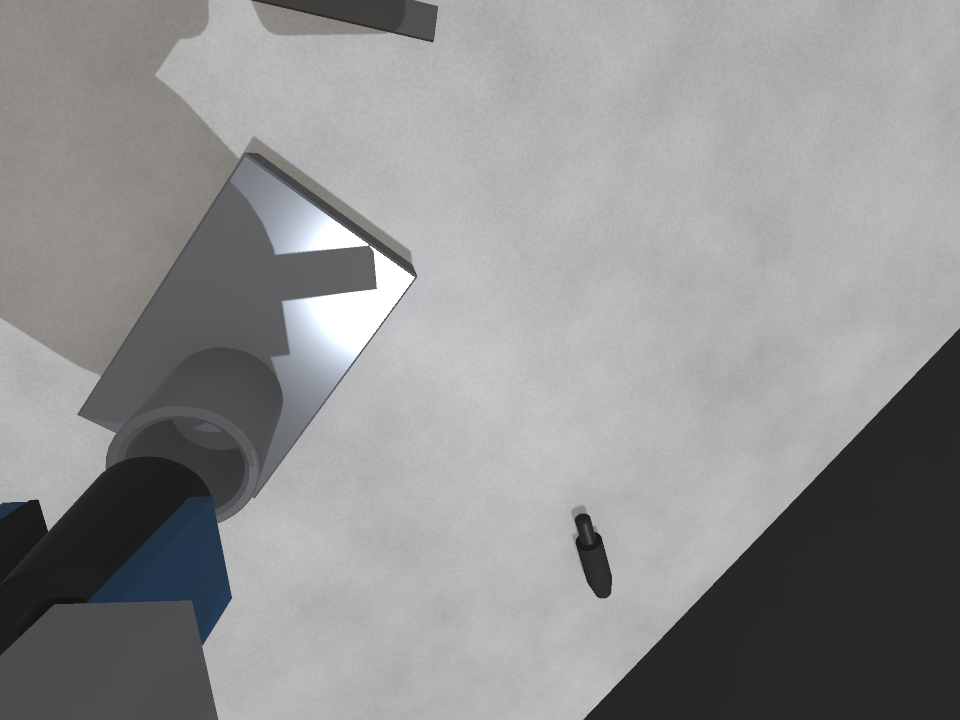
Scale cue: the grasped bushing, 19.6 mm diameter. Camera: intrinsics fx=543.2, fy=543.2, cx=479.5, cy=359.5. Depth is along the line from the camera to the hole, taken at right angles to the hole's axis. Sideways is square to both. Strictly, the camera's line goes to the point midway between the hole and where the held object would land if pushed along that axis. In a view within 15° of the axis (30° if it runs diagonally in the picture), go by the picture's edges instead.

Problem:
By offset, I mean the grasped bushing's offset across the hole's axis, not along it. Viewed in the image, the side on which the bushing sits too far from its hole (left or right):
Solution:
Left

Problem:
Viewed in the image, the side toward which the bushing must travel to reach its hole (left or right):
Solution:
Right

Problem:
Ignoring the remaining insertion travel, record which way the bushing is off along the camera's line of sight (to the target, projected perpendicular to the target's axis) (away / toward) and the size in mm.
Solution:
Away, 1.4 mm

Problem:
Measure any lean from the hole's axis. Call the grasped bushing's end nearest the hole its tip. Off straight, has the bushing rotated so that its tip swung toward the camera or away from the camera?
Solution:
Away from the camera

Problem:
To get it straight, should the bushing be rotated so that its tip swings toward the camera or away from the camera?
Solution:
Toward the camera
